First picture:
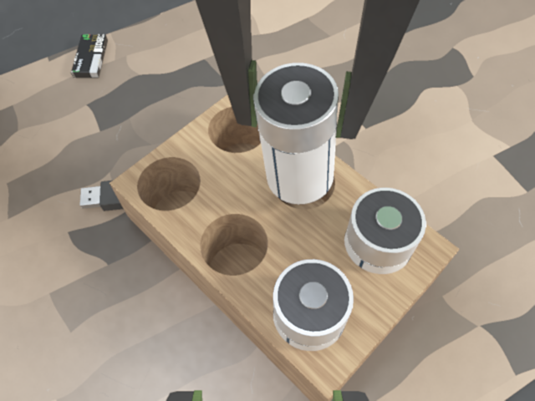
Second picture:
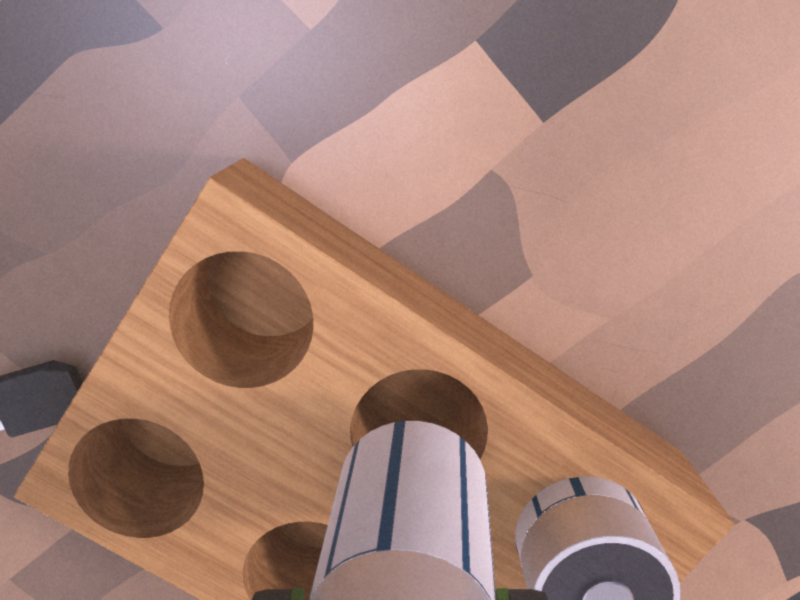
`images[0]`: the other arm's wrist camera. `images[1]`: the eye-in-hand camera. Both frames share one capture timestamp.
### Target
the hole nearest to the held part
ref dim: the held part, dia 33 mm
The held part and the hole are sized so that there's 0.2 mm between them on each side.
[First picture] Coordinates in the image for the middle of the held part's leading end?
x=299, y=175
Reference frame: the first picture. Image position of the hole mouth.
x=303, y=181
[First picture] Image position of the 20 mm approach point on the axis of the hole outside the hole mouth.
x=305, y=160
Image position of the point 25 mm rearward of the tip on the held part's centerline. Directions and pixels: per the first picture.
x=298, y=146
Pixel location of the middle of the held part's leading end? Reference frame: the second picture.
x=413, y=484
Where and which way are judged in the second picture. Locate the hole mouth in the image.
x=419, y=433
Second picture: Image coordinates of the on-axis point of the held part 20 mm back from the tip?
x=408, y=540
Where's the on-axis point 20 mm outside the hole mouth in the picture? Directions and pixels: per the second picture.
x=421, y=475
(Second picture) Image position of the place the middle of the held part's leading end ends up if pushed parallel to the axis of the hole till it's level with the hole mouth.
x=412, y=453
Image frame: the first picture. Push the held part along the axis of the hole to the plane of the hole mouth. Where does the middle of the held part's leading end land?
x=298, y=190
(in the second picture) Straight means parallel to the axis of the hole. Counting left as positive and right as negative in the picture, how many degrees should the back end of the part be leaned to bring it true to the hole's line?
-4°
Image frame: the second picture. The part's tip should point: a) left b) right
a
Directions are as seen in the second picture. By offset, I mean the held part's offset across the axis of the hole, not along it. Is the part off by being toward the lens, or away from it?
Away from the lens, 5.5 mm.
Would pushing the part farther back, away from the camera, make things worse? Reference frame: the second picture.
Yes
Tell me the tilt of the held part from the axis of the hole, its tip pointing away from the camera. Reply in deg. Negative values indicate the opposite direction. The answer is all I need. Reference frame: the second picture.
-2
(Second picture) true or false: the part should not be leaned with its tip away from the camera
false
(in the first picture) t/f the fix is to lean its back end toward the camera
false
